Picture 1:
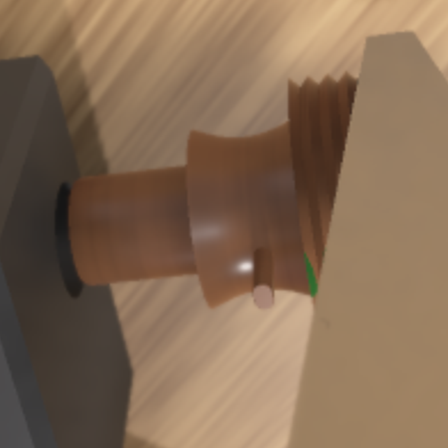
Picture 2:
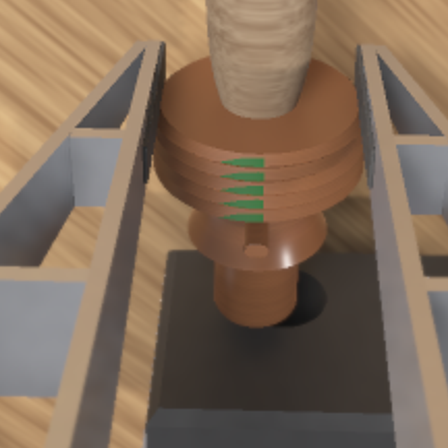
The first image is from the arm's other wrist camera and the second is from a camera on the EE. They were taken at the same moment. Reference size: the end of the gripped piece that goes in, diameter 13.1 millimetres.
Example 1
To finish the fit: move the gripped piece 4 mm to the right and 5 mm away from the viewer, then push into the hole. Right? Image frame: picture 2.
Yes. It's already straight, so go ahead.
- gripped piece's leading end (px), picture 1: x=82, y=231
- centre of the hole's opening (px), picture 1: x=71, y=239
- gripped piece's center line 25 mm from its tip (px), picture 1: x=282, y=209
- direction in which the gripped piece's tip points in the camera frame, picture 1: [-0.98, 0.14, 0.14]
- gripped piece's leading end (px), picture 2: x=255, y=300
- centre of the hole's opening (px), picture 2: x=282, y=296
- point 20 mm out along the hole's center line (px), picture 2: x=284, y=199
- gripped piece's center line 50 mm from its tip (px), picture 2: x=260, y=26
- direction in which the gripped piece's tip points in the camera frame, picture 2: [0.00, 0.86, 0.51]
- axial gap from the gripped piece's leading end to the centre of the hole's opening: 3 mm
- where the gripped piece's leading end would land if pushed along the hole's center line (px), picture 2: x=255, y=314
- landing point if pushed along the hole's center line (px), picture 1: x=57, y=234
